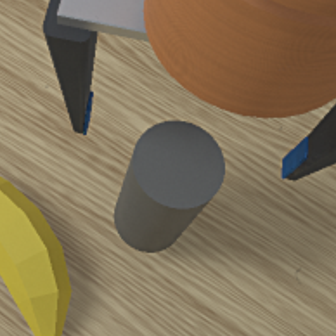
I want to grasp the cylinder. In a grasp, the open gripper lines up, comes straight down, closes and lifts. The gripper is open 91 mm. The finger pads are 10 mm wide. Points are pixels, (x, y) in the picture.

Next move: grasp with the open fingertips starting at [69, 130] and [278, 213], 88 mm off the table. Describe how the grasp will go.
It's held firmly, and lifts cleanly.
